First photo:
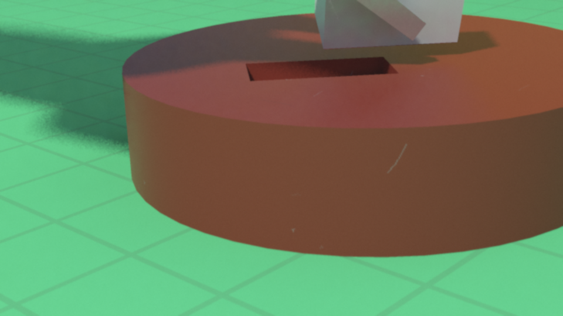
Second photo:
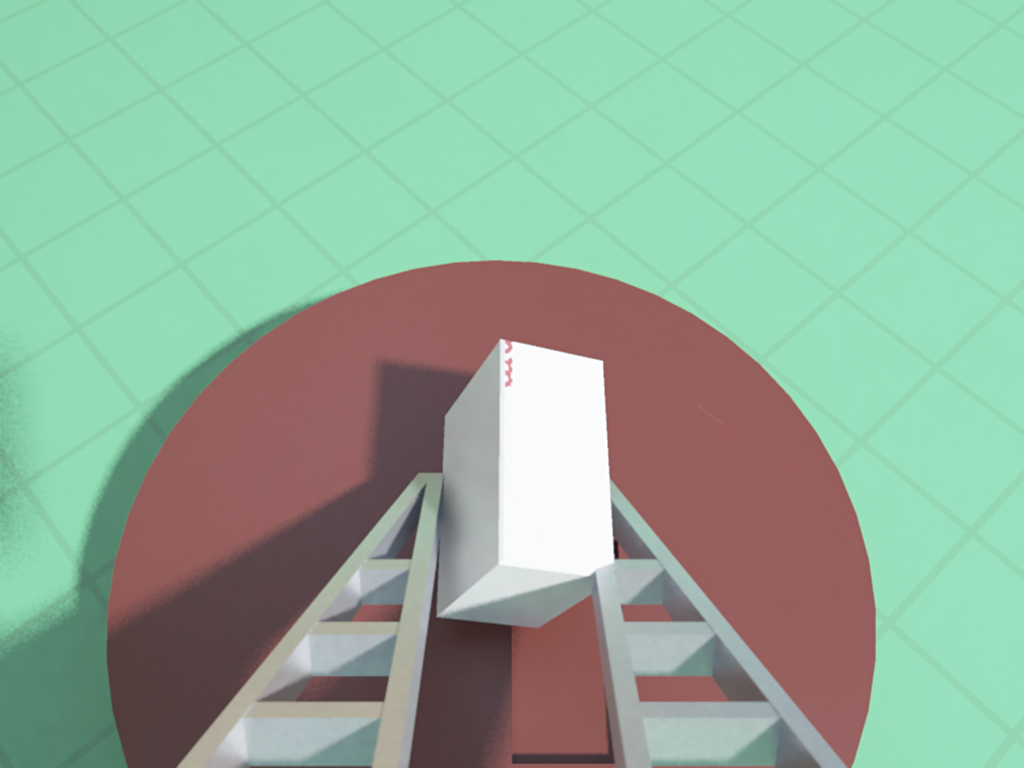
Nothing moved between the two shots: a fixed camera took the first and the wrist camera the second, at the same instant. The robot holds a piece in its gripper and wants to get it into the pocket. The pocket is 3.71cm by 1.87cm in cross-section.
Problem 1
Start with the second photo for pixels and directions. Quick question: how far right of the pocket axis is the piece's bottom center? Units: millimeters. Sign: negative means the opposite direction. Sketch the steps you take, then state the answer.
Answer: Bottom at [488, 519], pocket at [568, 644]
Gap along the axis ≈ 6.7 mm
Pushed straight in, it lands at [489, 533]
Its miss has a component of 83.9 px left
Scale that way ≈ 5.82 px/mm
Offset = 83.9 / 5.82 = 14.4 mm
Answer: -14.4

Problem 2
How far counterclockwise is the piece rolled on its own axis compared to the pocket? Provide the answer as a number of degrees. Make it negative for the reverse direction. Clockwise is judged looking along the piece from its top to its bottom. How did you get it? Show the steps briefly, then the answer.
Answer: Across its bottom, its midline runs from [443, 512] to [532, 525]
Matched to the pocket, that would run from [443, 512] to [532, 525]
So it's rolled about 0°
Answer: 0

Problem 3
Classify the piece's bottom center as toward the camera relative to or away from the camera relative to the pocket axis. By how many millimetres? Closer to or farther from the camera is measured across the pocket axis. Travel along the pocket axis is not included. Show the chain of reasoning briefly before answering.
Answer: The second photo: bottom at [488, 519], pocket at [568, 644]
The first photo: bottom at [384, 29], pocket at [319, 68]
Let g be the gap along the axis, d the offset away from the second photo's camera, and s the offset to the right in the second photo
s ≈ -14.4 mm
In the second photo it looks 17.2 mm out along the axis: 0.25 g + 0.95 d + 0.17 s = 17.2
In the first photo it looks 10.3 mm out along the axis: 0.97 g + 0.02 d - 0.24 s = 10.3
Solving: g = 6.7 mm, d = 18.9 mm
Answer: away, 18.9 mm

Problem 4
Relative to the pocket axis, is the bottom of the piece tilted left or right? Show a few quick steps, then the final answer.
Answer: Bottom at [488, 519]
20 mm back along its center line: [534, 473]
If it were straight, that would be at [485, 469]
The difference has a component of 48.7 px right
At about 6.54 px/mm, that's 48.7 / 6.54 = 7.4 mm
Its top leans asin(7.4 / 20) = 22° that way, so its bottom points left
Answer: left
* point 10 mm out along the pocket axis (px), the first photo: [319, 29]
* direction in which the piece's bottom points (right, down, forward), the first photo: [-0.01, 0.75, 0.66]
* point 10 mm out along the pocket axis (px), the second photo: [571, 628]
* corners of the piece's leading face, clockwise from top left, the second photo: [446, 420], [531, 436], [533, 625], [438, 614]
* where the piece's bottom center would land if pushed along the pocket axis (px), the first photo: [384, 53]
